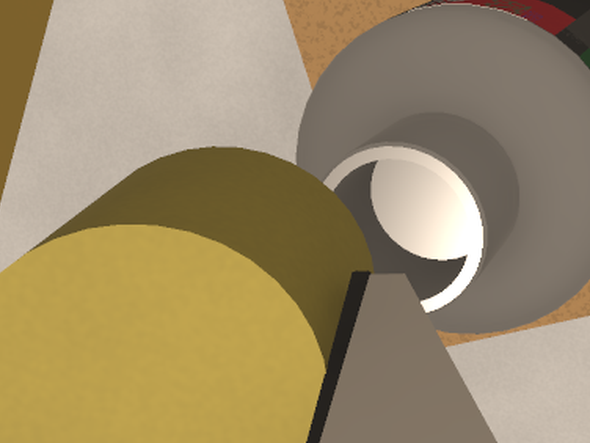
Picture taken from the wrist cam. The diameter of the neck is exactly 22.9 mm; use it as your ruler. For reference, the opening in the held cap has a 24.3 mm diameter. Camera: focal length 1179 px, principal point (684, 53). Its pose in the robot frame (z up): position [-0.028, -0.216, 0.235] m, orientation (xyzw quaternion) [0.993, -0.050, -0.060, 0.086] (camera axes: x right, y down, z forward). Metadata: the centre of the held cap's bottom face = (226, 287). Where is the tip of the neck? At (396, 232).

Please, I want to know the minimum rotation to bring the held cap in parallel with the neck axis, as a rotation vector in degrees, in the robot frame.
[-1, -12, 0]
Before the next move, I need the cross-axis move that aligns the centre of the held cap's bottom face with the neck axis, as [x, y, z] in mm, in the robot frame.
[2.3, -7.0, 0.0]
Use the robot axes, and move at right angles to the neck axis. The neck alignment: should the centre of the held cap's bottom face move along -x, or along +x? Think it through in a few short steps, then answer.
Move right ≈ 3.1 mm, along [0.99, -0.11, 0.00]
Move toward the bottom of the picture ≈ 6.7 mm, along [-0.11, -0.99, 0.00]
x: 3.1 × 0.99 + 6.7 × -0.11 = 2.3 mm
So: +x
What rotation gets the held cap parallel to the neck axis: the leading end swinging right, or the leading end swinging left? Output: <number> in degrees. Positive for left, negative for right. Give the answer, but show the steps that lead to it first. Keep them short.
Leading end at (226, 287)
20 mm back along its center line: (154, 382)
If it were straight, that would be at (99, 384)
The difference has a component of 51.6 px right
At about 12.23 px/mm, that's 51.6 / 12.23 = 4.2 mm
Its rear end leans asin(4.2 / 20) = 12° that way, so its leading end points left
So: -12
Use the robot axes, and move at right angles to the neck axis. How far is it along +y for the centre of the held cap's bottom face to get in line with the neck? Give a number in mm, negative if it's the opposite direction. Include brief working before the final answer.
Move right ≈ 3.1 mm, along [0.99, -0.11, 0.00]
Move toward the bottom of the picture ≈ 6.7 mm, along [-0.11, -0.99, 0.00]
y: 3.1 × -0.11 + 6.7 × -0.99 = -7.0 mm
So: -7.0
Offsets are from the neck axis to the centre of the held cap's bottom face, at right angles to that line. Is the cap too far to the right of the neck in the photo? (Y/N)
N
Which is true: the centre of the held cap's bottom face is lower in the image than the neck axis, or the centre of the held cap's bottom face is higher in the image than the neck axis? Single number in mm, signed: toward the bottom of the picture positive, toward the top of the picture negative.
-6.7
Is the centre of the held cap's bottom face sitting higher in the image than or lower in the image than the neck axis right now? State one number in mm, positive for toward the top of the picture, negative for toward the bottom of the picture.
6.7
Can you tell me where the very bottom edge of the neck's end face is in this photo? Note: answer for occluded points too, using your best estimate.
(400, 315)
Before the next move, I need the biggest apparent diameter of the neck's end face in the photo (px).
177
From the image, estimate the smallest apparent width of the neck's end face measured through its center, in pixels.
162
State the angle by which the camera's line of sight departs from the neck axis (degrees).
27
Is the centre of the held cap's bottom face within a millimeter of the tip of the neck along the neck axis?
no
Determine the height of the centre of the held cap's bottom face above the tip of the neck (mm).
36.2
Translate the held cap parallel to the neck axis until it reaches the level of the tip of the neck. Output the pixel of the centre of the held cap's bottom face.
(370, 178)
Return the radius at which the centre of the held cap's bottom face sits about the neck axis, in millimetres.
7.4
